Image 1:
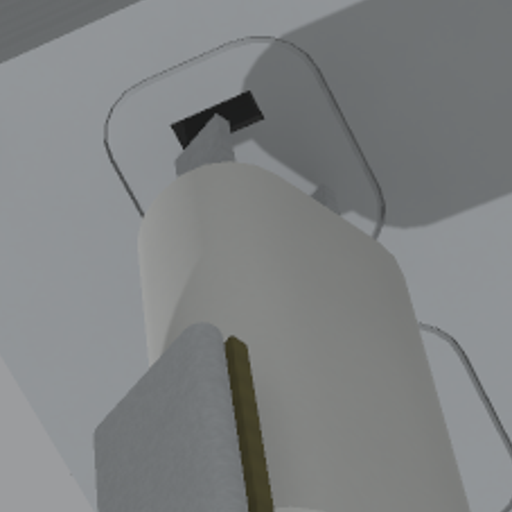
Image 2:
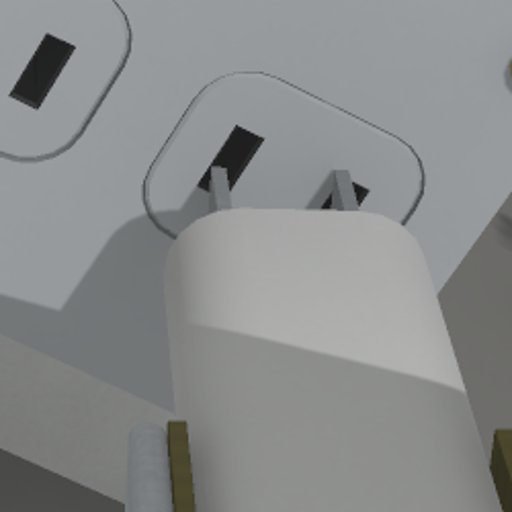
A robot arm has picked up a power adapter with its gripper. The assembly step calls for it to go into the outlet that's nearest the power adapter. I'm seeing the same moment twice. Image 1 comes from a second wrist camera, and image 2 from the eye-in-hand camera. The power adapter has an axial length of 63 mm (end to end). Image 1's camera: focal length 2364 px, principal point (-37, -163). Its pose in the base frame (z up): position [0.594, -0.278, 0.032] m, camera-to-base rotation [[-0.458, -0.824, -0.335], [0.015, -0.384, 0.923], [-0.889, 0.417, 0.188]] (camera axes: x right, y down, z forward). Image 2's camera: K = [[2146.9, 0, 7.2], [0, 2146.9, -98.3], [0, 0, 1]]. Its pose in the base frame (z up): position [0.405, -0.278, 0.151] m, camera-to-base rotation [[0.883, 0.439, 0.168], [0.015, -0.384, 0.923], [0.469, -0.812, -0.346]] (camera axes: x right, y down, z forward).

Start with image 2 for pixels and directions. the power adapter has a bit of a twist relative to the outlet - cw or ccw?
ccw
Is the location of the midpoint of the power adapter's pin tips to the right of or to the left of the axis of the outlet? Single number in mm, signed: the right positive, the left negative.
-1
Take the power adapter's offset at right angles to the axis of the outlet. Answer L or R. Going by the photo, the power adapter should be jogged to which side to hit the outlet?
R
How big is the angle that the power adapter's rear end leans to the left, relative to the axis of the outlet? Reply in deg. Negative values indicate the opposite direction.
0
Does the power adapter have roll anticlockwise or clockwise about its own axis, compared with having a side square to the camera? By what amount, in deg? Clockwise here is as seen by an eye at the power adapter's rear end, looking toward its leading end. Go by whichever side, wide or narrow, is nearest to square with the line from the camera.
14 degrees clockwise
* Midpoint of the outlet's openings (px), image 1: (245, 174)
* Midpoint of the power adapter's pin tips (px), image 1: (254, 174)
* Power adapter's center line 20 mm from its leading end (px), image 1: (276, 293)
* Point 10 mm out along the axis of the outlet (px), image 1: (256, 231)
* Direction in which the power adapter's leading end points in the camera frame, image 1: [0.02, -0.38, 0.92]
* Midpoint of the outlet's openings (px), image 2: (283, 188)
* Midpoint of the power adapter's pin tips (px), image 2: (277, 193)
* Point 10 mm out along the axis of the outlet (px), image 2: (293, 239)
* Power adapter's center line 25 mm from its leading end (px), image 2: (304, 330)
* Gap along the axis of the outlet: 0 mm
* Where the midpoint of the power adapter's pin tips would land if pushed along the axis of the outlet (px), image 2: (277, 192)
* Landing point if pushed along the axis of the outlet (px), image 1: (254, 173)
